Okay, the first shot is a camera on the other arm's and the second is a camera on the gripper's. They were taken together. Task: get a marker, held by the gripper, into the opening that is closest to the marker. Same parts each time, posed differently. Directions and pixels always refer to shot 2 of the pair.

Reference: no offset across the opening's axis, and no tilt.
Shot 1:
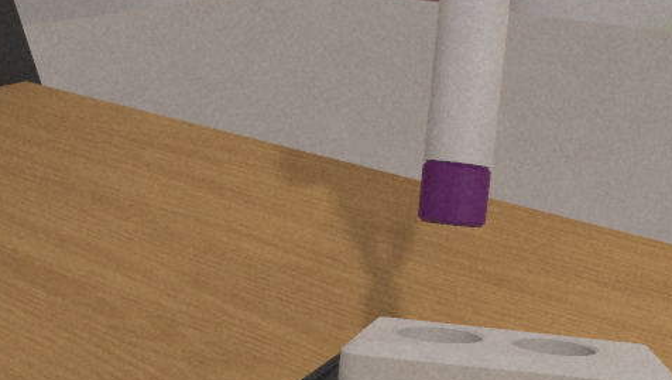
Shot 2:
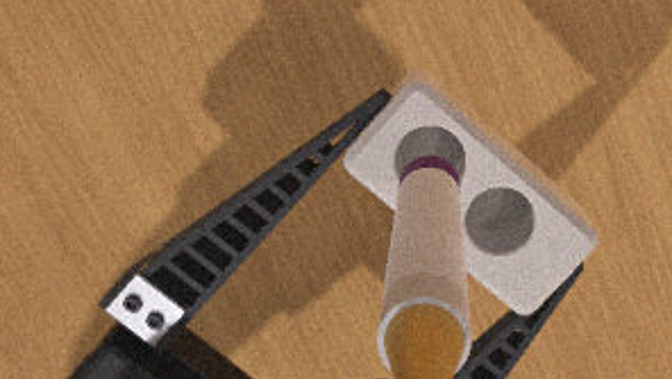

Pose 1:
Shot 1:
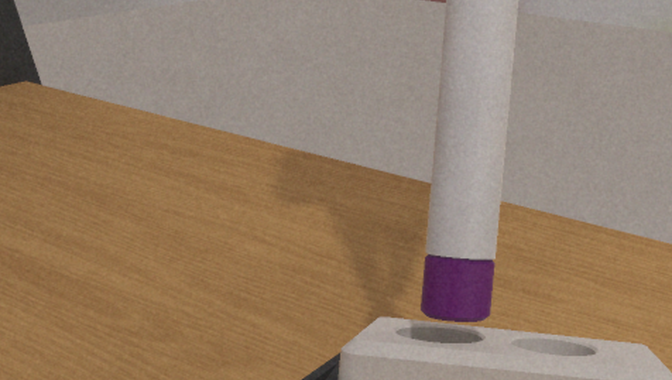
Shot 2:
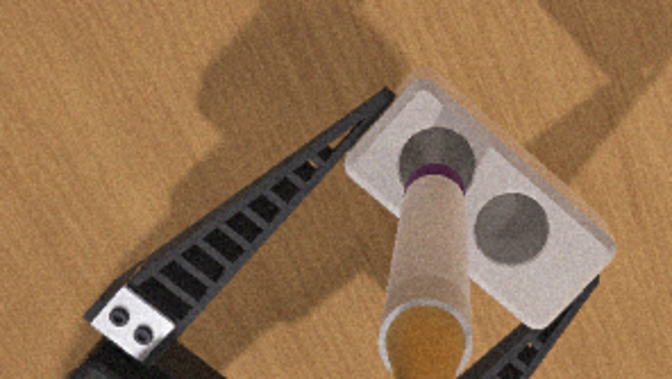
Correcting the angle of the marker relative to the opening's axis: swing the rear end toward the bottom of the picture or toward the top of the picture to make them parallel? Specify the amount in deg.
down, 1.0 degrees

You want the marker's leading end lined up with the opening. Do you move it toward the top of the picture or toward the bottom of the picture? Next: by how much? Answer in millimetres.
up, 5.5 mm

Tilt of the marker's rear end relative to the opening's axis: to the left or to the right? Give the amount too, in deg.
left, 0.6 degrees

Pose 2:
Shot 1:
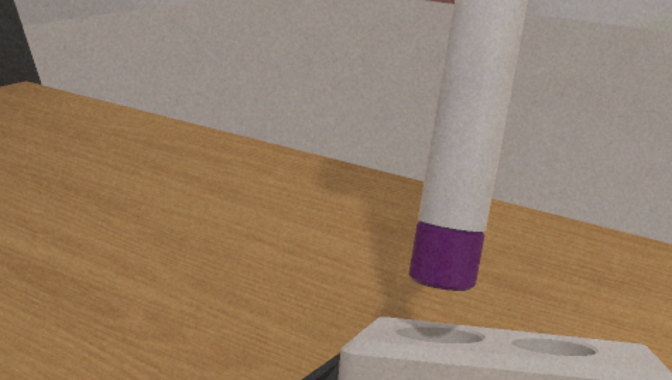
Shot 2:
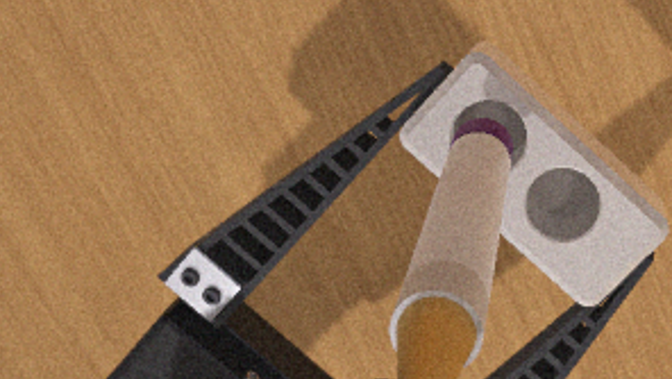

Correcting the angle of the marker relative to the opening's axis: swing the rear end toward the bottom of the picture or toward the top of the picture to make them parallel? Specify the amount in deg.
up, 5.2 degrees

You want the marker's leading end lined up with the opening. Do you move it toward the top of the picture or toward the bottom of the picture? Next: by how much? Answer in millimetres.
down, 0.3 mm

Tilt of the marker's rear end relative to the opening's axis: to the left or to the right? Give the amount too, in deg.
right, 0.9 degrees
